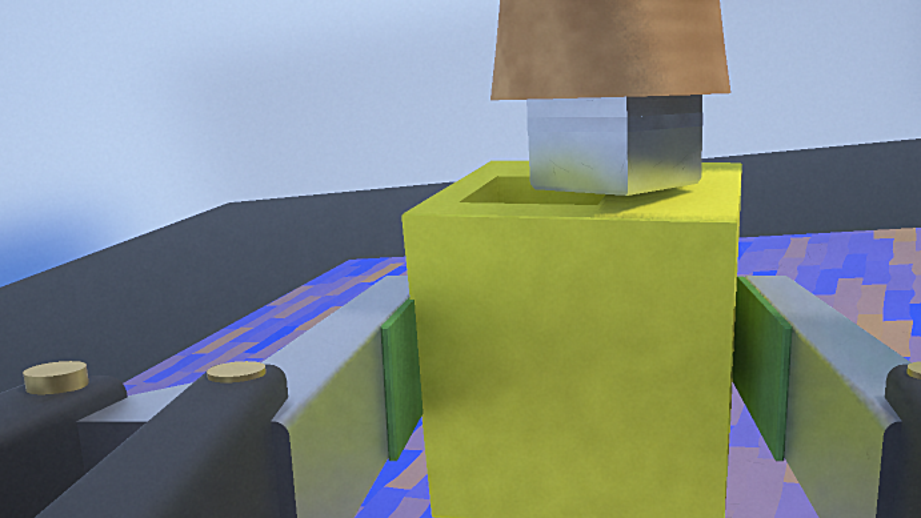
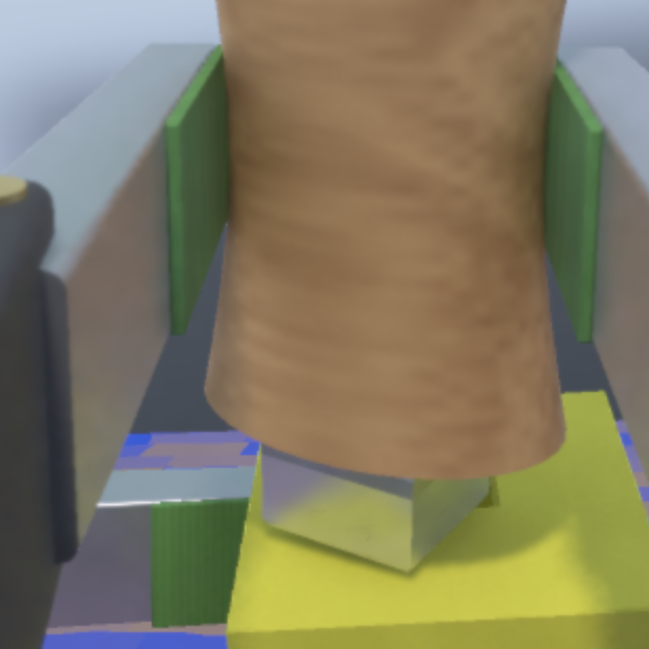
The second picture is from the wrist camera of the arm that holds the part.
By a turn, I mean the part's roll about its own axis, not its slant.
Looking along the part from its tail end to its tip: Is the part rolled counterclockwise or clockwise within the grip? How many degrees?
clockwise, 30 degrees

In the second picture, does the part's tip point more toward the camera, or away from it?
away
